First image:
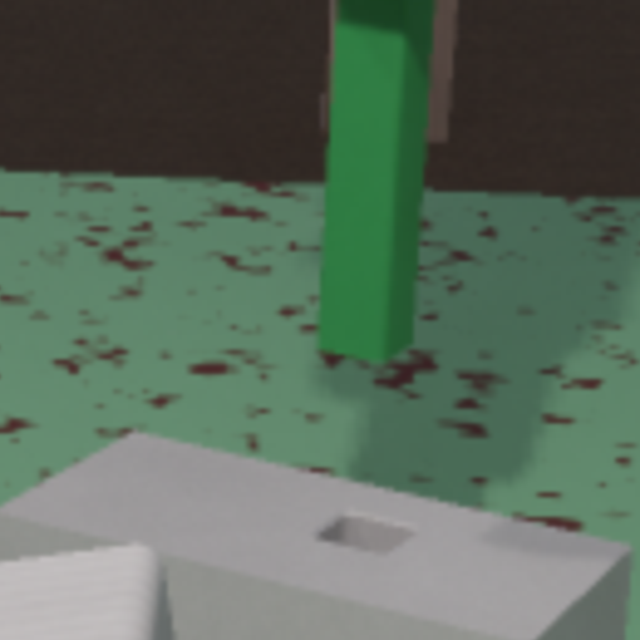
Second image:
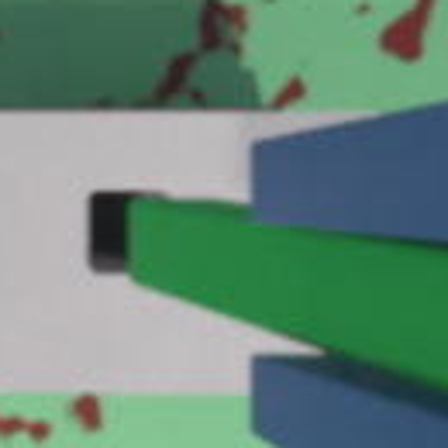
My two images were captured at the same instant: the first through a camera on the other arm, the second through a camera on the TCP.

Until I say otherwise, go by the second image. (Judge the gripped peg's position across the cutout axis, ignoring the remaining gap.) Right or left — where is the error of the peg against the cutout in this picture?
Left
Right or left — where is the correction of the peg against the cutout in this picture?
Right
